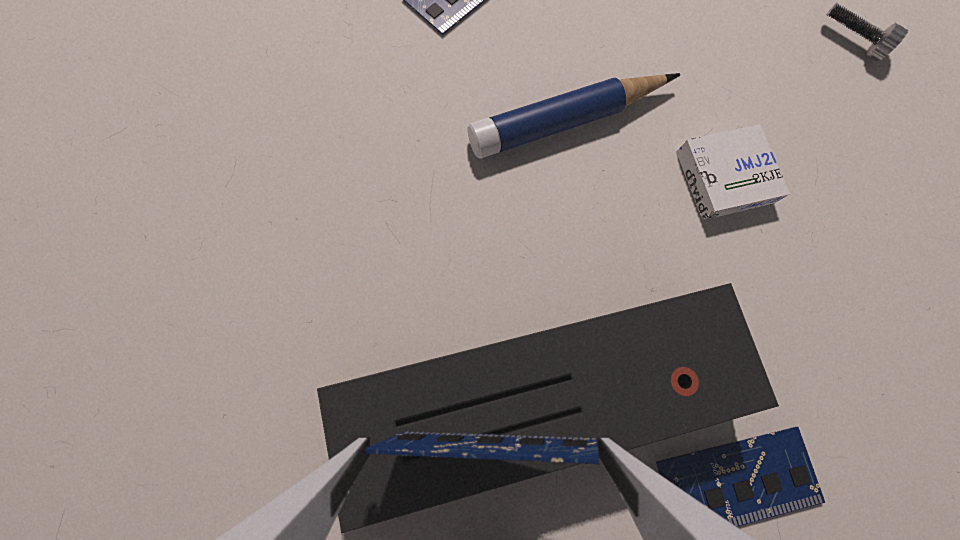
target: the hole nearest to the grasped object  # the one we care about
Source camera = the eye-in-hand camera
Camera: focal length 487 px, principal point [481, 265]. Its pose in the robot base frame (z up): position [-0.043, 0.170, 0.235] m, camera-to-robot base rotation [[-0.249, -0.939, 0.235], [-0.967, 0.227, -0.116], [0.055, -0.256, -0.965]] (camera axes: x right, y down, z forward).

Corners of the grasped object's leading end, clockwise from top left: [407, 431], [592, 437], [592, 442], [407, 436]
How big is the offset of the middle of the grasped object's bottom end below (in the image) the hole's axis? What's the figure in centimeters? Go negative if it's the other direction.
0.0
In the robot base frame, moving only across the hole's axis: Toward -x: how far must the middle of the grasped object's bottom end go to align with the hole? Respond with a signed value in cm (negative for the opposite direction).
0.0
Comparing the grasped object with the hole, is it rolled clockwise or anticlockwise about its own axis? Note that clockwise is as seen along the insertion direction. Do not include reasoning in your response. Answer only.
Clockwise
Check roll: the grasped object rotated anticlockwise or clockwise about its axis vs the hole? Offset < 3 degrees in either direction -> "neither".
Clockwise
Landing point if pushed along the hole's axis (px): [494, 434]
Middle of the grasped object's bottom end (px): [496, 436]
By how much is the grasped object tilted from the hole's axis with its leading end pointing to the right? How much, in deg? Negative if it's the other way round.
15
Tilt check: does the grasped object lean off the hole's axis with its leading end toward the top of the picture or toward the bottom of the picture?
Up
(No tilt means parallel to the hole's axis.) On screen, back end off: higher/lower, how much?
Lower, 5°
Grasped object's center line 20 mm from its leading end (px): [485, 447]
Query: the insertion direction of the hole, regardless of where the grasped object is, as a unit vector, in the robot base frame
[0.00, 0.00, -1.00]
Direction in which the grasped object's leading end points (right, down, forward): [0.21, 0.17, 0.96]
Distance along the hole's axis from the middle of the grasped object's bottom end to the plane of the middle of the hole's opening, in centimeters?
Unclear when looking along the axis: about 0.6 to 2.7 cm. A side view would help.
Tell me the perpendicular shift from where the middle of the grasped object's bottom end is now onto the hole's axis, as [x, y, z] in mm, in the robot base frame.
[0.1, 0.0, 0.0]
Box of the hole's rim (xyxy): [404, 408, 579, 461]
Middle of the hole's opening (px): [494, 434]
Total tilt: 16 degrees
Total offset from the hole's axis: 0.0 cm
